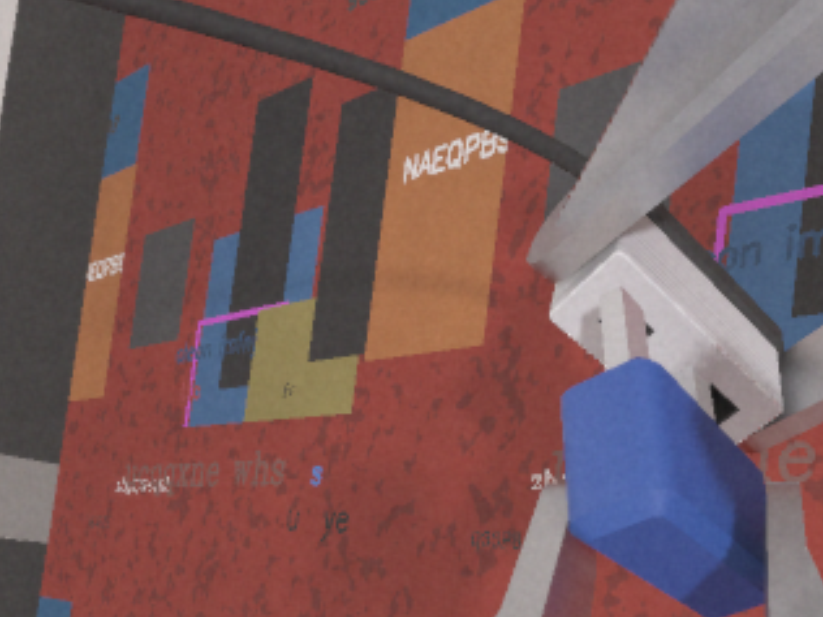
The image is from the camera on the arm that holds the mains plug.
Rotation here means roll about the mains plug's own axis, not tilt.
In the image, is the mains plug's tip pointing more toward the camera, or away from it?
Away

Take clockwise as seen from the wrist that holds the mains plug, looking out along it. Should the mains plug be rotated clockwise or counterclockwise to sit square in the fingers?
Clockwise

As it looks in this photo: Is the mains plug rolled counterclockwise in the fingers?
Yes

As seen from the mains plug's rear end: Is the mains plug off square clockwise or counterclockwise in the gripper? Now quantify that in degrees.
Counterclockwise, 25.3 deg
